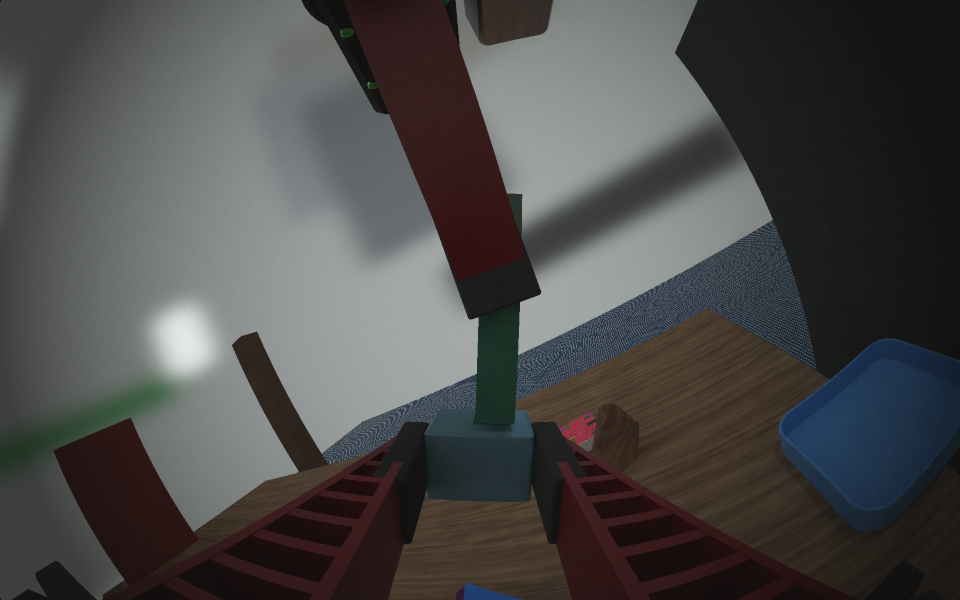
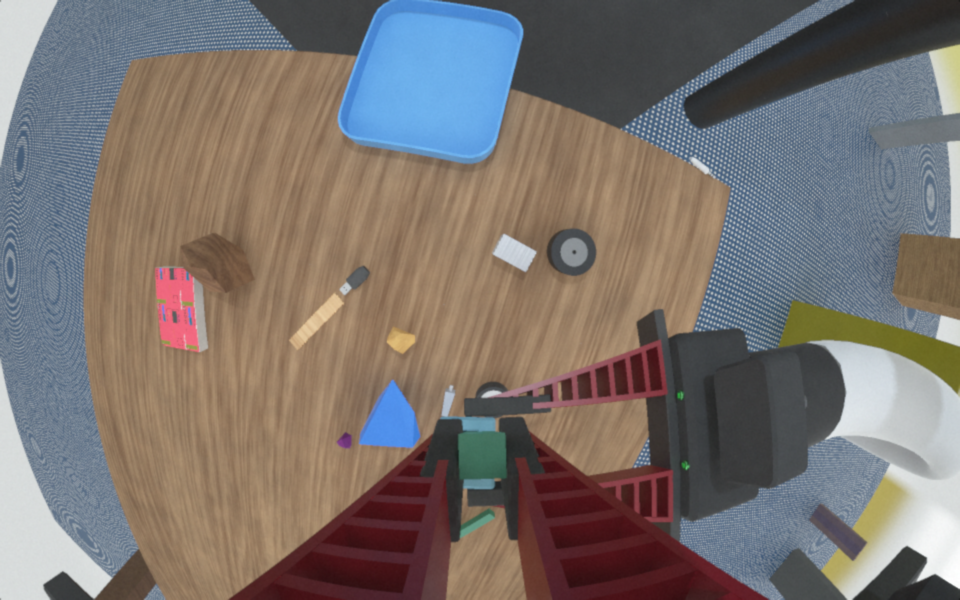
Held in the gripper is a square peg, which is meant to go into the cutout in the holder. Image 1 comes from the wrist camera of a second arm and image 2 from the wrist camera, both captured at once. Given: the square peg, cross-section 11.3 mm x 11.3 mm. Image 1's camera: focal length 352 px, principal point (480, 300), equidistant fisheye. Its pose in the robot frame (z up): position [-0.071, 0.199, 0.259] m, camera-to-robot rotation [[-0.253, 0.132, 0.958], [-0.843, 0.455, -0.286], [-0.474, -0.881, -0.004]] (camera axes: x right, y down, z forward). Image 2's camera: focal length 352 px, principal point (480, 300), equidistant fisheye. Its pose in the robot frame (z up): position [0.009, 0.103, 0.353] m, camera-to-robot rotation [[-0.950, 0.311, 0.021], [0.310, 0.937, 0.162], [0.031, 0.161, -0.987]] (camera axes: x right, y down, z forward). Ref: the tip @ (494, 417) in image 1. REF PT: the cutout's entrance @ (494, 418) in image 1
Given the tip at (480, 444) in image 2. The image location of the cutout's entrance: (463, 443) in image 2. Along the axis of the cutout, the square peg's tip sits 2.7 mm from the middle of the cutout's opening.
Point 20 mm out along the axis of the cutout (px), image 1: (494, 357)
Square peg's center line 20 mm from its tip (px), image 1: (496, 352)
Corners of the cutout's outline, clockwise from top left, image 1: (477, 412), (511, 413), (512, 424), (474, 423)
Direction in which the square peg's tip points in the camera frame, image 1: [-0.03, 1.00, 0.00]
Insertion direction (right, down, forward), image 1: [0.00, 1.00, -0.01]
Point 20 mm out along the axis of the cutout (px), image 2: (461, 447)
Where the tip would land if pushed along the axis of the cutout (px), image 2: (480, 443)
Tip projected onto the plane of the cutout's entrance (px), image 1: (494, 425)
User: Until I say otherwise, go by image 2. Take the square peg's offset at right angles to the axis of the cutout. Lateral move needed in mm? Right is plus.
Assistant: -7 mm
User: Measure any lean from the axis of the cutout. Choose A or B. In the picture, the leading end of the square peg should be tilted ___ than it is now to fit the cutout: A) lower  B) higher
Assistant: B
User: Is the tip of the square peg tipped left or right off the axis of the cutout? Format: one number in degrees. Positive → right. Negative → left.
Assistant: -1
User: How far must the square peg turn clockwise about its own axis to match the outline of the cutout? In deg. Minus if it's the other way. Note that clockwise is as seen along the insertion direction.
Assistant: +3
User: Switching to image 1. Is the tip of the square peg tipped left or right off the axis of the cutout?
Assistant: Left
